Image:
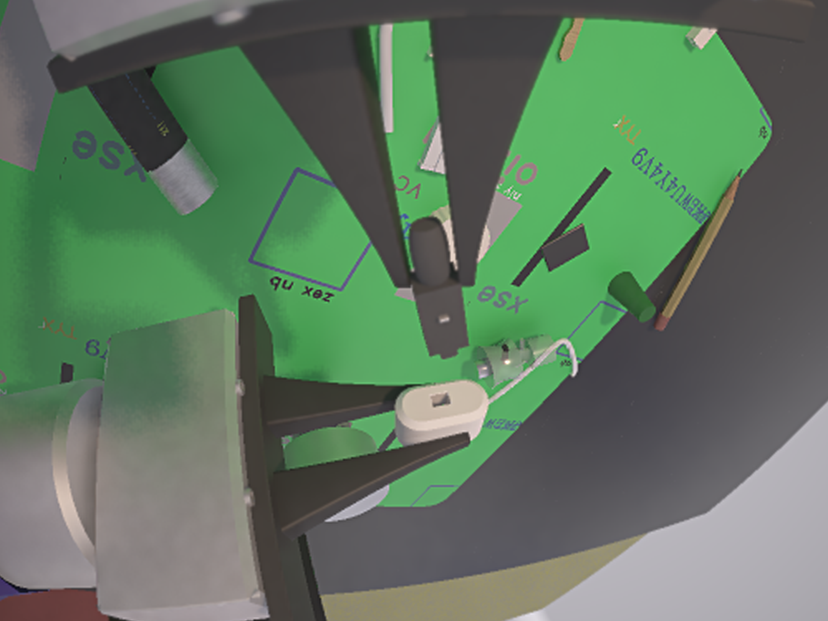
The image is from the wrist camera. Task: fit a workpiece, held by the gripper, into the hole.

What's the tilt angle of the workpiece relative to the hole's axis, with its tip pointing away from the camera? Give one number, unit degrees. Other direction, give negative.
+4
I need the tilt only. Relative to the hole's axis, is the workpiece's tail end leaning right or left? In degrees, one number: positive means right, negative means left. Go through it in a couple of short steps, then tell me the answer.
Tip at (448, 354)
30 mm back along its center line: (433, 273)
If it were straight, that would be at (464, 270)
The difference has a component of 29.3 px left
At about 4.96 px/mm, that's 29.3 / 4.96 = 5.9 mm
Its tail end leans asin(5.9 / 30) = 11° that way, so its tip points right
So: -11
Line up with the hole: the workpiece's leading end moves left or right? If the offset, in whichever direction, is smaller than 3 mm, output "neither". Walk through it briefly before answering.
Tip at (448, 354), hole at (440, 399)
Gap along the axis ≈ 22.2 mm
Pushed straight in, it lands at (441, 399)
Its miss has a component of 0.6 px right
Scale that way ≈ 3.55 px/mm
Offset = 0.6 / 3.55 = 0.2 mm
So: neither
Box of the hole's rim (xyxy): [430, 392, 450, 406]
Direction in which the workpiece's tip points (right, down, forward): [0.00, 0.65, 0.76]
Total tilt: 12°
